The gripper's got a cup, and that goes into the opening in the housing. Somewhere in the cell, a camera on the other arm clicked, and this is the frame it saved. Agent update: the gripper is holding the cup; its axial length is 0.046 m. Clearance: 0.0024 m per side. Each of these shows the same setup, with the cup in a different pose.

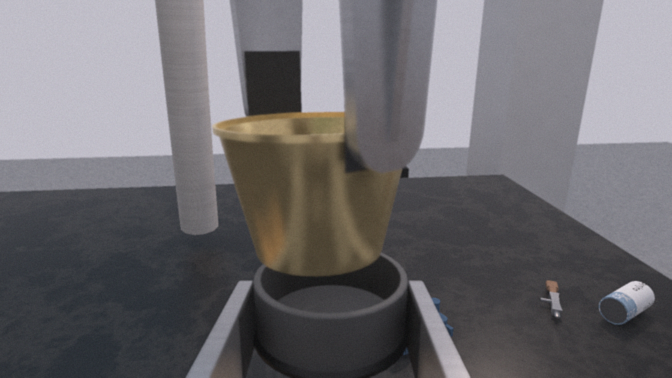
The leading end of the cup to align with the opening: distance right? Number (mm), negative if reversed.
+3.9
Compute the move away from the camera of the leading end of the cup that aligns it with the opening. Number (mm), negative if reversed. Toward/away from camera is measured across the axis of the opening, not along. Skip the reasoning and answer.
-5.5
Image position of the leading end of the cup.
(319, 248)

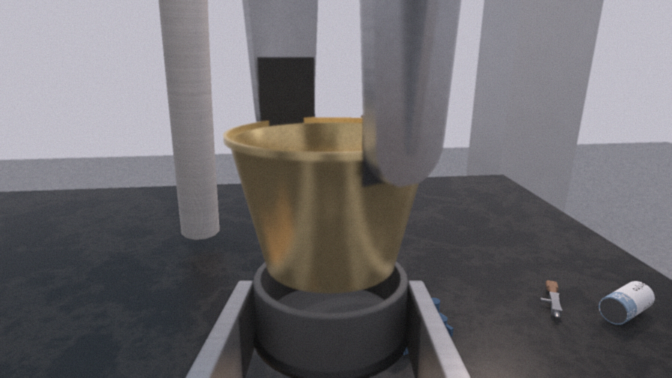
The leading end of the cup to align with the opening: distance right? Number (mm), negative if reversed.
0.0
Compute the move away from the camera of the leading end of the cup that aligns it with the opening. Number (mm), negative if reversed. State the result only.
0.0
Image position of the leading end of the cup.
(330, 260)

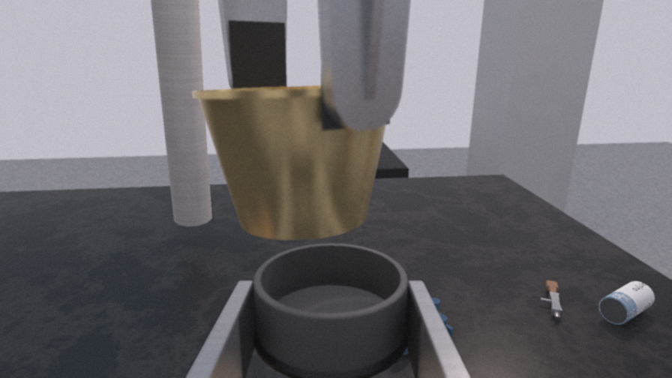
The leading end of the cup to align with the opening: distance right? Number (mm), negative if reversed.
+9.3
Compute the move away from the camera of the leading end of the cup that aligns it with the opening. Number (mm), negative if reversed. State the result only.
-8.0
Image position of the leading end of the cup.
(303, 218)

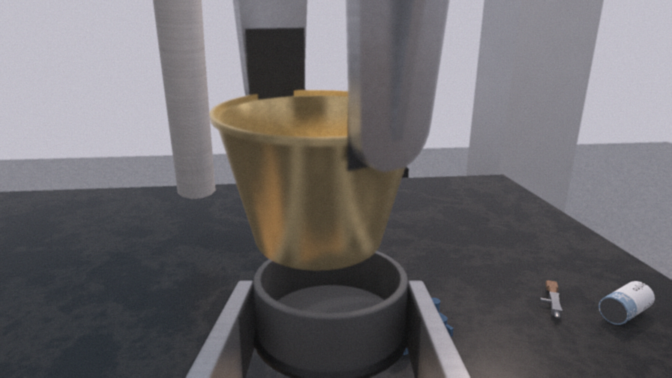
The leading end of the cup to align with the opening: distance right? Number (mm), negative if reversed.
+4.1
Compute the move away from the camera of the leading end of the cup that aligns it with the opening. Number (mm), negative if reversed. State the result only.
-5.4
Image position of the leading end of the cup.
(318, 235)

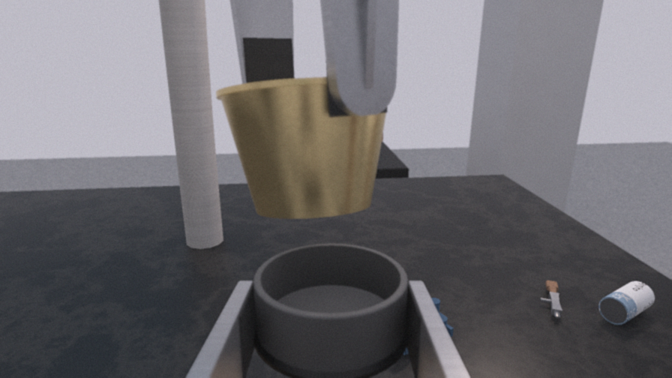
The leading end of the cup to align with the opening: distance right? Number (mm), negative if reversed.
+6.0
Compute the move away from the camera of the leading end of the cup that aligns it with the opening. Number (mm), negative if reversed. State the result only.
-23.3
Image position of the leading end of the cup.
(314, 207)
